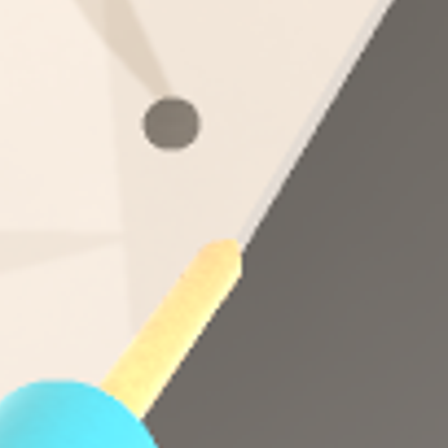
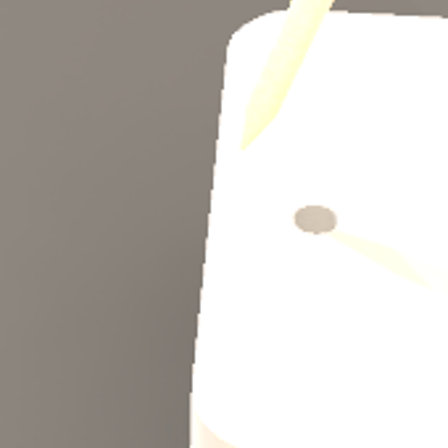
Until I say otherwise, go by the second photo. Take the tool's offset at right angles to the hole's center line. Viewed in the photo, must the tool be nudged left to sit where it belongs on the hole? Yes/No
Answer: No
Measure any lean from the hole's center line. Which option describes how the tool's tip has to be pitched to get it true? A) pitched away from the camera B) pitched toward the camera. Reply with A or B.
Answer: A
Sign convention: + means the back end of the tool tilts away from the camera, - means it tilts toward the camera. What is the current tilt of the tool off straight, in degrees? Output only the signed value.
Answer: +4.3
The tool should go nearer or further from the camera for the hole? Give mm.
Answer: Nearer, 4.3 mm.
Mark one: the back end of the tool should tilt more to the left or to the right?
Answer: left
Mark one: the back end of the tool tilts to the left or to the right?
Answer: right
